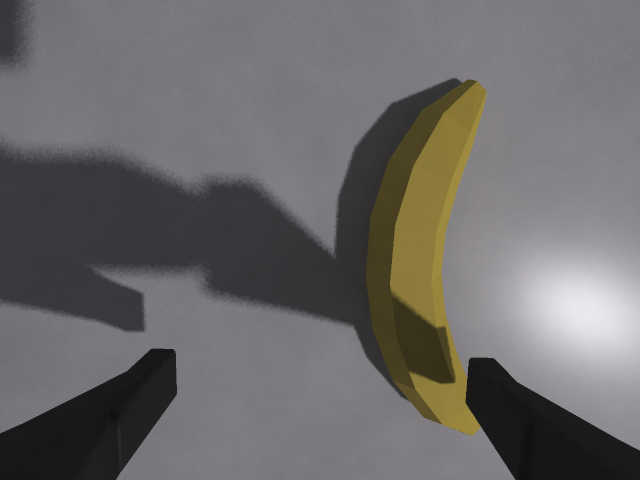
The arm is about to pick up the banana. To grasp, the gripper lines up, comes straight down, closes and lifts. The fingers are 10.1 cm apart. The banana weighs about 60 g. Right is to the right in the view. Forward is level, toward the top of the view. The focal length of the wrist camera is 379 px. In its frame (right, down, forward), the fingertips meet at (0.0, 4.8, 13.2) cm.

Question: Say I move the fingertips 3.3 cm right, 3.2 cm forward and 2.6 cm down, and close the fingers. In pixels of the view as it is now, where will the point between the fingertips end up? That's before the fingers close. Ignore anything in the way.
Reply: (402, 270)

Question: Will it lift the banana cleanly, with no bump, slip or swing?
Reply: Yes.
